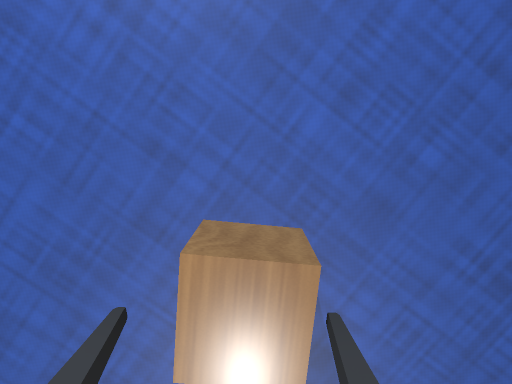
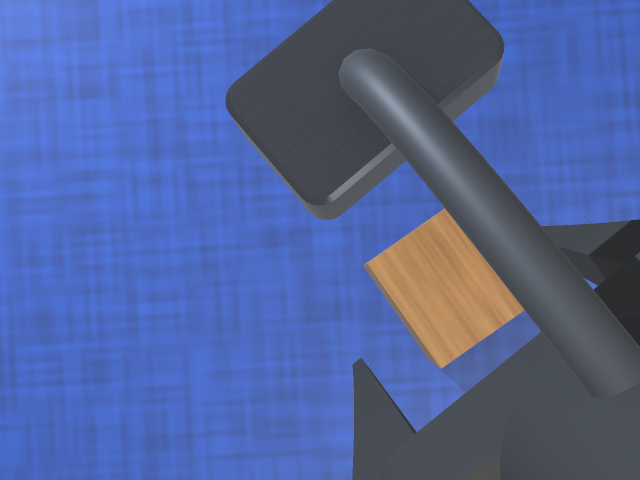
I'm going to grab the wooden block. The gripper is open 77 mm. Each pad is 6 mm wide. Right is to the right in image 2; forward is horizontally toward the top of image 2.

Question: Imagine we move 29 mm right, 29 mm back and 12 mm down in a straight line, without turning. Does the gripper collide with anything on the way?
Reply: No.
